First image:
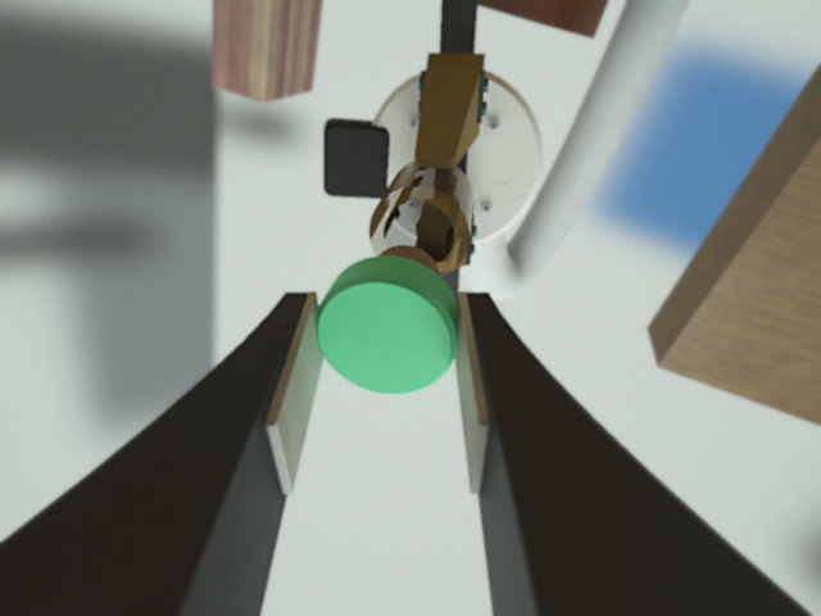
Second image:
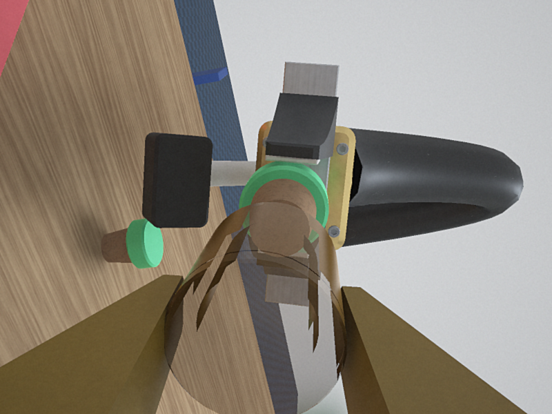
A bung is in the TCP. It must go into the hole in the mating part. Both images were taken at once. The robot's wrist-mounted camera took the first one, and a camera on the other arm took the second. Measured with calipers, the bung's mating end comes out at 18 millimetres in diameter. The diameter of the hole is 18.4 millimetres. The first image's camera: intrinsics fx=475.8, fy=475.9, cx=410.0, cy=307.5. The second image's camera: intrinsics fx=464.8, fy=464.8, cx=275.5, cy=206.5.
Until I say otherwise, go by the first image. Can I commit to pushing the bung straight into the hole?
Yes. It's lined up and straight, so slide it straight in.

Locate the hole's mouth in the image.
(418, 236)

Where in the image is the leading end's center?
(405, 276)

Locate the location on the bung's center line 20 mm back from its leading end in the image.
(388, 327)

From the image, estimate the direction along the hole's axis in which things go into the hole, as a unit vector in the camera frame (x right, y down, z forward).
[0.15, -0.51, 0.85]

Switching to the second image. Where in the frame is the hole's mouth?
(271, 265)

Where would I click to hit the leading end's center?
(279, 228)

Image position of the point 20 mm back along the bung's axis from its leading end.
(284, 206)

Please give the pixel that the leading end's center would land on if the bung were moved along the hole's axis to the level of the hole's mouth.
(271, 266)

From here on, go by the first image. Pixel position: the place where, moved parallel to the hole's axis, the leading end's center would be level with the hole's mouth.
(419, 236)
